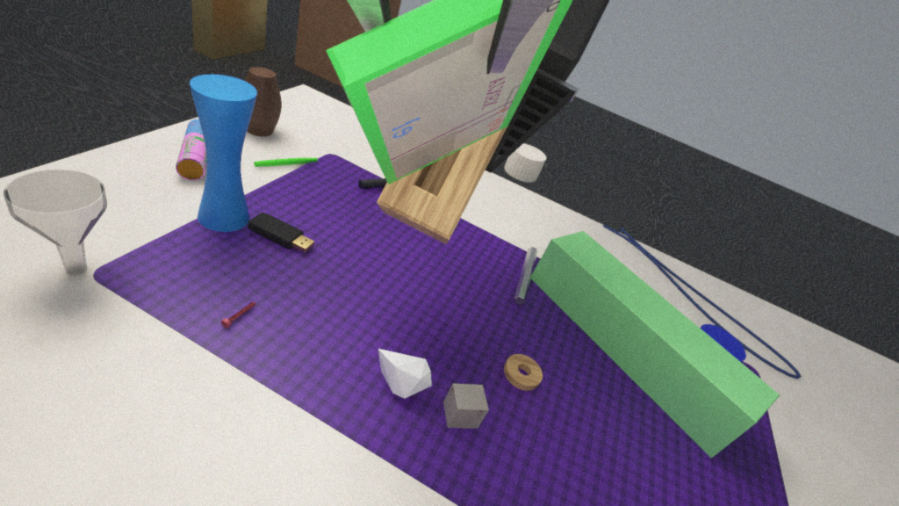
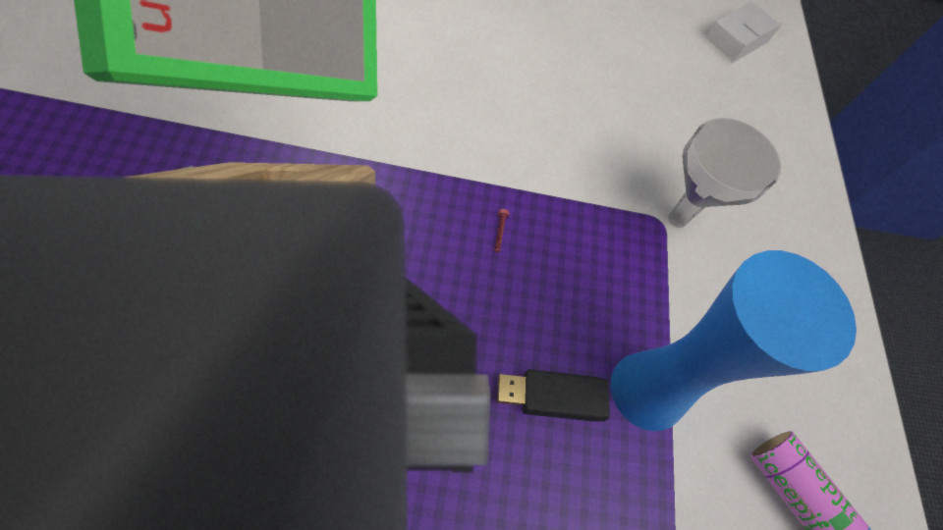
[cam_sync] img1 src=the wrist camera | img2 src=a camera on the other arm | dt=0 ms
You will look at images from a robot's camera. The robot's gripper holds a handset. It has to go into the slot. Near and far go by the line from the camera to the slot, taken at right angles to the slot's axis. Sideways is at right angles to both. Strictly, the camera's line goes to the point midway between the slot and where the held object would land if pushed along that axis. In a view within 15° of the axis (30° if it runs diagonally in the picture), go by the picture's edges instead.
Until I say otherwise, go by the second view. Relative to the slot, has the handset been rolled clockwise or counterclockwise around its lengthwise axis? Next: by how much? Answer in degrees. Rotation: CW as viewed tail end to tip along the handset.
clockwise, 36°
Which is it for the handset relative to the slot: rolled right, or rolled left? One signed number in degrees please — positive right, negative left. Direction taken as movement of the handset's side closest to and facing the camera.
-36
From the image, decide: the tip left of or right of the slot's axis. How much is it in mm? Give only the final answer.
right, 5 mm
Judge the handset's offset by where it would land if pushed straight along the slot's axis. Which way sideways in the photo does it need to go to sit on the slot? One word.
left
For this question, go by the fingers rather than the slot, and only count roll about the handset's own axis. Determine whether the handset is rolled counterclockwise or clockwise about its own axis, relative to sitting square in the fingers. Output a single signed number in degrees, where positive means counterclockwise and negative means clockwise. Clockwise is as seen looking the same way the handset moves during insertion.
30
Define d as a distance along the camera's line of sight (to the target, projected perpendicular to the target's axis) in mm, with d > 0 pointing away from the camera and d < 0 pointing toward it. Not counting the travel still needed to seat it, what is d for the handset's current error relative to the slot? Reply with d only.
14
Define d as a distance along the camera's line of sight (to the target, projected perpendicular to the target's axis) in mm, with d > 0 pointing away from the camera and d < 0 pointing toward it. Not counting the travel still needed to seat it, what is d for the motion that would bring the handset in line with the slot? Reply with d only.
-14
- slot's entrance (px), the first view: (455, 133)
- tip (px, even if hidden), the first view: (444, 147)
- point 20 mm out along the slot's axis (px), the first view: (457, 121)
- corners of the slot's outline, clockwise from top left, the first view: (473, 71), (495, 83), (437, 196), (414, 184)
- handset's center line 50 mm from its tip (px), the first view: (447, 114)
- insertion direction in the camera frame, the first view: [-0.04, 0.05, 1.00]
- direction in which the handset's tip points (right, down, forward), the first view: [-0.04, 0.05, 1.00]
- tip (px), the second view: (259, 93)
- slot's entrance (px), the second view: (240, 177)
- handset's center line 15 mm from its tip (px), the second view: (255, 25)
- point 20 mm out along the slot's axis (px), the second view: (233, 81)
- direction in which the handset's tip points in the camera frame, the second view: [-0.02, 0.97, 0.23]
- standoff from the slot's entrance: 19 mm
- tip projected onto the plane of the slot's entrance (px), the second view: (264, 172)
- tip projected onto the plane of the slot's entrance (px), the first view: (443, 156)
